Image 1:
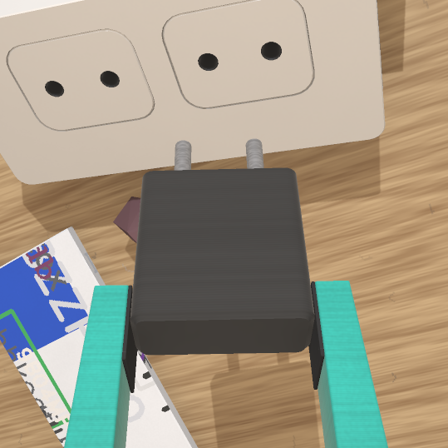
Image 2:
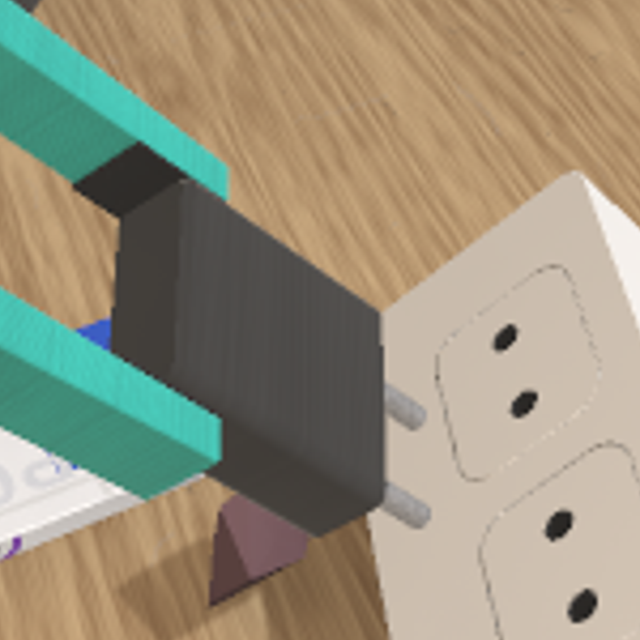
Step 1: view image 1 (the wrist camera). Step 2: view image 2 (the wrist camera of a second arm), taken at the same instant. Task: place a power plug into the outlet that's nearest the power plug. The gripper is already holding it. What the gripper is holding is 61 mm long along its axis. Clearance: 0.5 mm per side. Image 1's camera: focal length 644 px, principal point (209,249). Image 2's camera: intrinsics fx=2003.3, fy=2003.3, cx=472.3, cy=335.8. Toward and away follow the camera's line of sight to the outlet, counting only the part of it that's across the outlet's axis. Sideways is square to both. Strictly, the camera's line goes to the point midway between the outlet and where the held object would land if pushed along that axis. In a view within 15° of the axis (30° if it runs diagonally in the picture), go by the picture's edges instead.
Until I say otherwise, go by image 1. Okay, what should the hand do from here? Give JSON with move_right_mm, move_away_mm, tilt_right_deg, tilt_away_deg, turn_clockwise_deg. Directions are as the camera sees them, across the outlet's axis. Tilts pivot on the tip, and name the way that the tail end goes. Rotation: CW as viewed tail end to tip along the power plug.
{"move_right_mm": 2.9, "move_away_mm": -6.6, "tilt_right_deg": -6, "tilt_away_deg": 0, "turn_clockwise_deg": -13}
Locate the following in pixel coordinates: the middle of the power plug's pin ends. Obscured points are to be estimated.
(218,144)
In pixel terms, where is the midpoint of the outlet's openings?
(239,56)
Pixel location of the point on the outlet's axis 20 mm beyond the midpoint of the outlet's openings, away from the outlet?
(234,98)
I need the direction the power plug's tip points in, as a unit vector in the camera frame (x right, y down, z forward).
[-0.01, -0.77, 0.64]
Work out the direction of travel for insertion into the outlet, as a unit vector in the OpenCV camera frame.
[0.09, -0.76, 0.64]
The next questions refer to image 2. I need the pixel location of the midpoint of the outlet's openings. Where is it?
(570,564)
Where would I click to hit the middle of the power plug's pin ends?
(420,468)
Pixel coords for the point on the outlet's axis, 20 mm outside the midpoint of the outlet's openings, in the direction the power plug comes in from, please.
(497,507)
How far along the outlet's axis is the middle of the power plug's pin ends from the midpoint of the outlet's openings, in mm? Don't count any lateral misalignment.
31.9 mm
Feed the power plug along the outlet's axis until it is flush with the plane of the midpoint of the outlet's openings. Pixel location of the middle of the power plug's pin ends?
(540,561)
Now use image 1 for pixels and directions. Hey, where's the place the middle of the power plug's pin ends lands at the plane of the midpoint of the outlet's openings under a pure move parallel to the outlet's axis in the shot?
(227,74)
